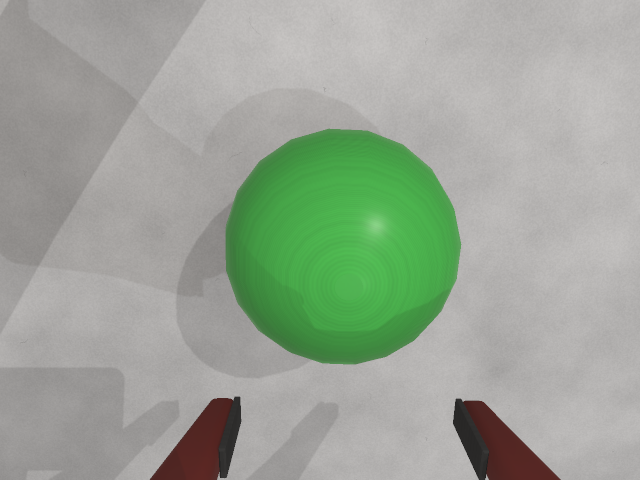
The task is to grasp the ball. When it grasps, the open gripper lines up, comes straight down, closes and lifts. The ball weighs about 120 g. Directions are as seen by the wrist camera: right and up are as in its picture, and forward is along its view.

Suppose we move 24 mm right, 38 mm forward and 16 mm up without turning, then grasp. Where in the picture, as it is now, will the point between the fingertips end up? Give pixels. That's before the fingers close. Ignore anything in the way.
(403, 328)

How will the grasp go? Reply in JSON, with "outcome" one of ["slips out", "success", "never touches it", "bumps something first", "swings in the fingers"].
{"outcome": "bumps something first"}

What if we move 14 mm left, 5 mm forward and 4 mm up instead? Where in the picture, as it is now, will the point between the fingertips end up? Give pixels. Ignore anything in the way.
(299, 390)

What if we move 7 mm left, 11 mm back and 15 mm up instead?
(322, 370)
